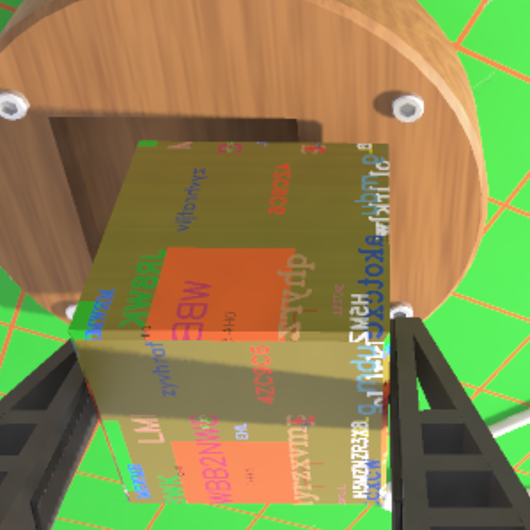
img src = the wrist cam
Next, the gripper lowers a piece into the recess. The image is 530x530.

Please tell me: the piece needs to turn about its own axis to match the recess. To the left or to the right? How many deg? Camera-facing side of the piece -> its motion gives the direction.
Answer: 0°

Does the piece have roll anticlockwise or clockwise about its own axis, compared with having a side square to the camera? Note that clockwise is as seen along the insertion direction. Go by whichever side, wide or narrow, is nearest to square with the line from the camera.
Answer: anticlockwise

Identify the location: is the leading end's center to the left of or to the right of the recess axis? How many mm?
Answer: 16.6 mm right

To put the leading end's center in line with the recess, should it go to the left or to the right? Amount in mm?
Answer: 16.6 mm left
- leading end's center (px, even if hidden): (273, 230)
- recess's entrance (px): (190, 210)
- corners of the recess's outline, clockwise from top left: (48, 116), (297, 118), (308, 289), (100, 288)
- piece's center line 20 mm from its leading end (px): (262, 307)
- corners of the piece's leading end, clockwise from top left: (146, 142), (383, 144), (380, 305), (180, 303)
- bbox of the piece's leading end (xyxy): [146, 142, 383, 305]
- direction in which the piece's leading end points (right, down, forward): [0.00, -0.65, 0.76]
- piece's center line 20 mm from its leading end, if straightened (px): (263, 308)
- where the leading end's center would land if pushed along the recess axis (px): (276, 213)
